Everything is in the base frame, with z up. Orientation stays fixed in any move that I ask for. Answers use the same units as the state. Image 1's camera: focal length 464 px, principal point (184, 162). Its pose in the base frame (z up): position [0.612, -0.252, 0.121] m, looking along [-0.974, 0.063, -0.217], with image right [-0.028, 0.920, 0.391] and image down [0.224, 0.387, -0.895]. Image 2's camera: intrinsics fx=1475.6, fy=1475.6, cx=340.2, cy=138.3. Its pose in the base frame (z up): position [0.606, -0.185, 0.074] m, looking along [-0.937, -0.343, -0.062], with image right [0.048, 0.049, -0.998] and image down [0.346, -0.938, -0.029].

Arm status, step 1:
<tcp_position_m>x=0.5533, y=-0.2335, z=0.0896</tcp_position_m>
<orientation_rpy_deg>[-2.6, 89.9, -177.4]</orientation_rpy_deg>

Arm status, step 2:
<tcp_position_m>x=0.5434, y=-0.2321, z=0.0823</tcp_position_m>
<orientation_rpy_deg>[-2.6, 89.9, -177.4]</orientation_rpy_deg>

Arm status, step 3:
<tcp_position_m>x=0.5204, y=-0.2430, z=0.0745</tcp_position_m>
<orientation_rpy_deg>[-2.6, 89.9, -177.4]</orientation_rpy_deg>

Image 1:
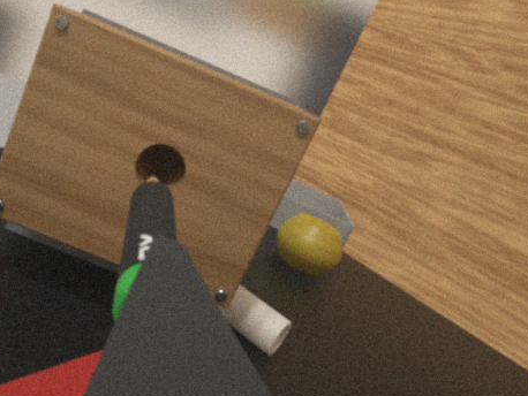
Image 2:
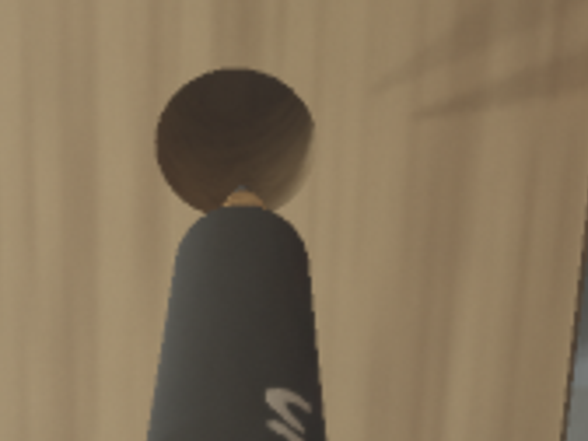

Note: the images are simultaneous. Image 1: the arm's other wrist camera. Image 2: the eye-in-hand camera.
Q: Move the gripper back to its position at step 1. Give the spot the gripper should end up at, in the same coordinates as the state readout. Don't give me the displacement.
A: x=0.5533, y=-0.2335, z=0.0896

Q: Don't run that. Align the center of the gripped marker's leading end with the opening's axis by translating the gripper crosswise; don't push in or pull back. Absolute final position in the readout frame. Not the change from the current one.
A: x=0.5204, y=-0.2415, z=0.0757
